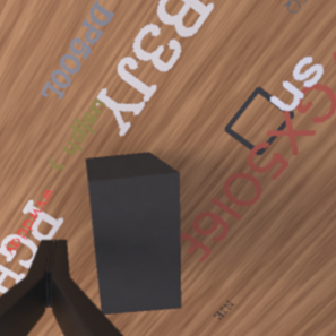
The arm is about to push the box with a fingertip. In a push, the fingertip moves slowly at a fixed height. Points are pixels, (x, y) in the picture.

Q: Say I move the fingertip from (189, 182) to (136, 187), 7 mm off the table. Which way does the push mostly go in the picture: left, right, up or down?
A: left

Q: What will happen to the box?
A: It slides, and turns counterclockwise by about 30° (seen from above).
